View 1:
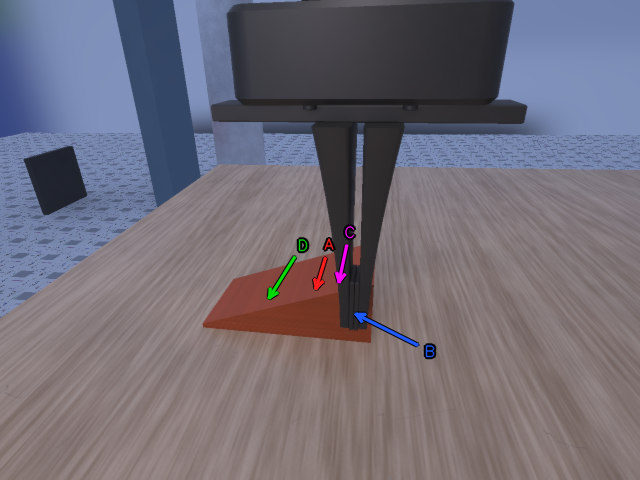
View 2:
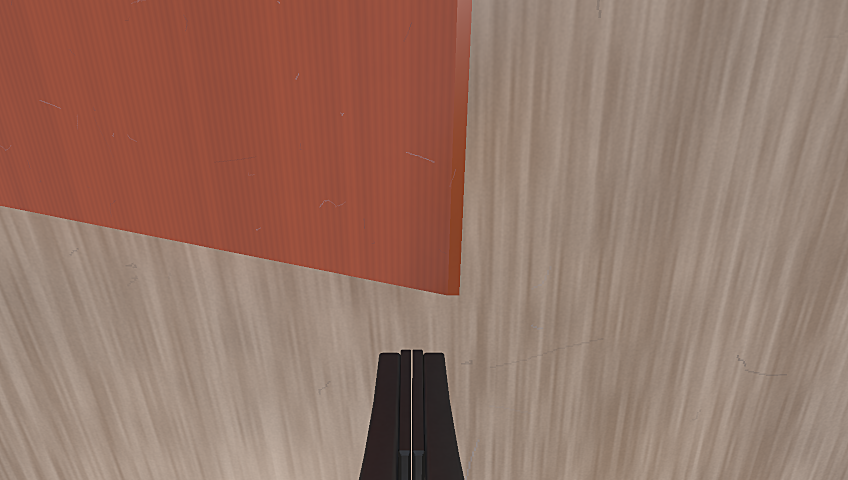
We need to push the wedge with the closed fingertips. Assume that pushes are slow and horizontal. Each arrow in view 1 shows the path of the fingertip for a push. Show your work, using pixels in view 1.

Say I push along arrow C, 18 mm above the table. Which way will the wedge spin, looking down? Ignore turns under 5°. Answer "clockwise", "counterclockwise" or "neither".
Center of mass: (315, 293)
Path: (346, 245) to (339, 281)
Looking along the push, its line passes 14 mm left of the center of mass.
Pushing on the left turns it clockwise.
Answer: clockwise
